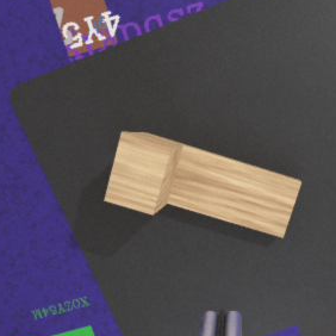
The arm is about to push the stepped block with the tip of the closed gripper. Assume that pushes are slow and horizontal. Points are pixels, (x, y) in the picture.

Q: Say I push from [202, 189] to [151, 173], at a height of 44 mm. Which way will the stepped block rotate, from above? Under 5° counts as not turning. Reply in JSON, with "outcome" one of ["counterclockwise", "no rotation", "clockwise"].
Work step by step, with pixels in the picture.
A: In the picture, it goes mostly left.
The center of mass is at [187, 179]. Projected to the push's height, it's at [182, 183].
The push's line passes through the center of mass.
Pushing left, through the center of mass, slides it with almost no turn.
Answer: {"outcome": "no rotation"}
